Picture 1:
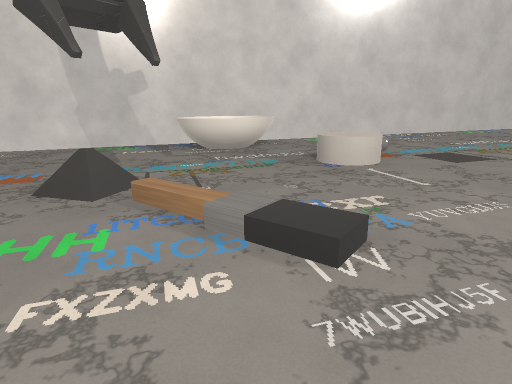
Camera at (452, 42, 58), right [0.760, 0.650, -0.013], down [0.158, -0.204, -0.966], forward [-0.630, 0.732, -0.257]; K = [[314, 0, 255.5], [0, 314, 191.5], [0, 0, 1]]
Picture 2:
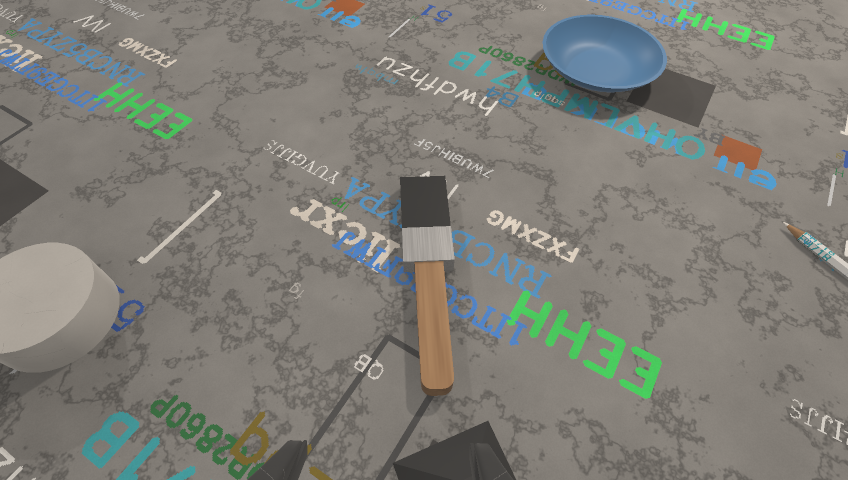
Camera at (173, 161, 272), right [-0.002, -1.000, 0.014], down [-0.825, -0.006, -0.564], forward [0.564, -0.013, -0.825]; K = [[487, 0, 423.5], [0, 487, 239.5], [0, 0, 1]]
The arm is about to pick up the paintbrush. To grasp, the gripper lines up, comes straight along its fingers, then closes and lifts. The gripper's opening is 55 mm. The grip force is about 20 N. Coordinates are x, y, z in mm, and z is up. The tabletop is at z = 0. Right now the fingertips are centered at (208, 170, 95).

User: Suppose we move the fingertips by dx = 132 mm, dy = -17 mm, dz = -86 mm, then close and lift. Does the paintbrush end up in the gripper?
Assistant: Yes.
